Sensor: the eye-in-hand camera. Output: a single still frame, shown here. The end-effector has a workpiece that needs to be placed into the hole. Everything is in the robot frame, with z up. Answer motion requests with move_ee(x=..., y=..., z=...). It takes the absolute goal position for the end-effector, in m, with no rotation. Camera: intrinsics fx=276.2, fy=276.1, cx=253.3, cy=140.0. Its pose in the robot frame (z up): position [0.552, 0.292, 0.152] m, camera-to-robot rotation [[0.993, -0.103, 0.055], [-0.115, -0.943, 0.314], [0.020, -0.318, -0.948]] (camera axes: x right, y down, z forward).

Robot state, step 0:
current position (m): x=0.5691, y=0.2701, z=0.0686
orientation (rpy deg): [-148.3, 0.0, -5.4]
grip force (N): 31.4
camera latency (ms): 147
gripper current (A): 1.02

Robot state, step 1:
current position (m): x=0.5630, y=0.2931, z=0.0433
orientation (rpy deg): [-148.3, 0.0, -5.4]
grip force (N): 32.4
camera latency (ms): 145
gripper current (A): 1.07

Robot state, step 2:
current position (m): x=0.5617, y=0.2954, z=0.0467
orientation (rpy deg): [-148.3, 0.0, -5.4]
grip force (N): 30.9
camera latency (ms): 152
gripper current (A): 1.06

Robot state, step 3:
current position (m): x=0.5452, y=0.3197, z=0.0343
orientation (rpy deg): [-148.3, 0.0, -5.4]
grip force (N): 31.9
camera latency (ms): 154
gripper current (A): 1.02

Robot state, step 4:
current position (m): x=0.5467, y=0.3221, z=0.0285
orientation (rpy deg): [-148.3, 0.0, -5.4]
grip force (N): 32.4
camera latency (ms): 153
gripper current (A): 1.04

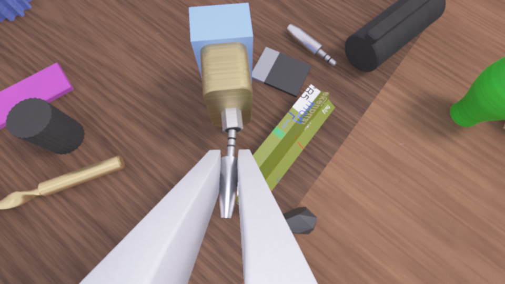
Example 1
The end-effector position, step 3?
x=0.5452, y=0.3197, z=0.0343

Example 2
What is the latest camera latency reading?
153 ms
